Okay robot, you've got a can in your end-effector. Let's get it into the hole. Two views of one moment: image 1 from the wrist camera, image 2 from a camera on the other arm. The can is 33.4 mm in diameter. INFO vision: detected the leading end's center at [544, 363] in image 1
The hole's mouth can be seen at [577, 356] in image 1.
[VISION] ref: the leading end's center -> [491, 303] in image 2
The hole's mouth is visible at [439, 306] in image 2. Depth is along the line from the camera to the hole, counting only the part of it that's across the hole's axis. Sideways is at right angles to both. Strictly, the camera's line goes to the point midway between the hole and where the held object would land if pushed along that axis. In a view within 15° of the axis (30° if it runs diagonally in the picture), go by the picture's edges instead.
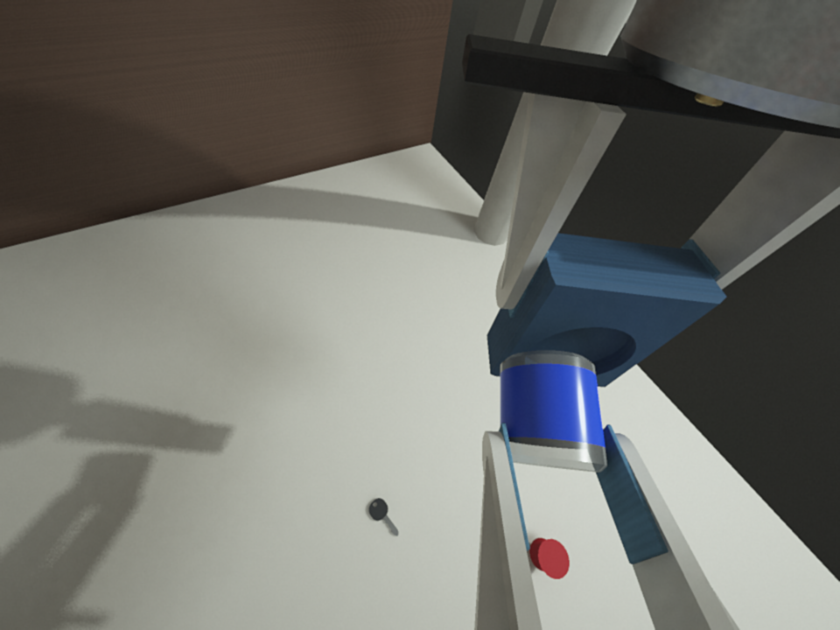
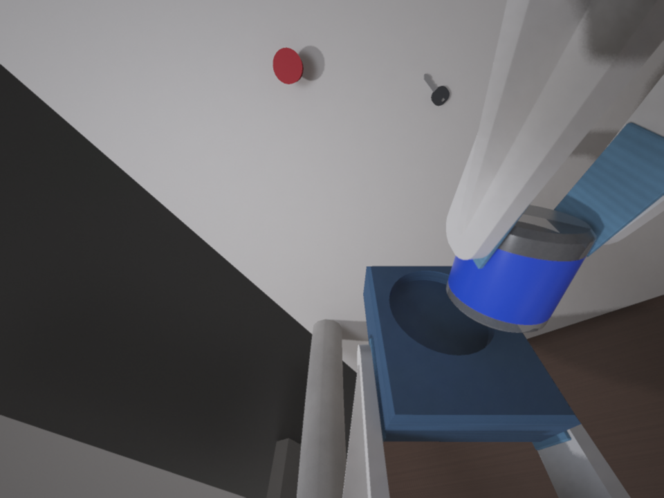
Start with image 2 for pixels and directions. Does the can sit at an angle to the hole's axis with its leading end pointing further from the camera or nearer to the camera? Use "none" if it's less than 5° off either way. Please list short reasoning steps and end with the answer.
If it were straight, the can would be seen about 47° from end-on
It's seen about 58° from end-on
Its rear end leans 58 - 47 = 11° further from the camera, so its leading end points nearer to the camera
Final answer: Nearer
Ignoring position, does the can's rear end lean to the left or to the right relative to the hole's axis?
Left
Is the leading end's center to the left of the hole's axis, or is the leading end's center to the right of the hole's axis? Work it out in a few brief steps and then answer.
Leading end at [491, 303], hole at [439, 306]
Gap along the axis ≈ 6.8 mm
Pushed straight in, it lands at [484, 313]
Its miss has a component of 42.0 px to the right
Scale that way ≈ 2.81 px/mm
Offset = 42.0 / 2.81 = 14.9 mm
Final answer: Right
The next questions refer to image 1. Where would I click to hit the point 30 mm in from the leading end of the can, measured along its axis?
[549, 446]
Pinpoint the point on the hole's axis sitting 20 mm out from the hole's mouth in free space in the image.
[591, 403]
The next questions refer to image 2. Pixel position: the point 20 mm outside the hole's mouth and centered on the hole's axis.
[455, 273]
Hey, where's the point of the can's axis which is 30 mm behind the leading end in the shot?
[520, 232]
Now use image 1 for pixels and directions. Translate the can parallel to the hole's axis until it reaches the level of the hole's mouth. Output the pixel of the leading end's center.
[541, 348]
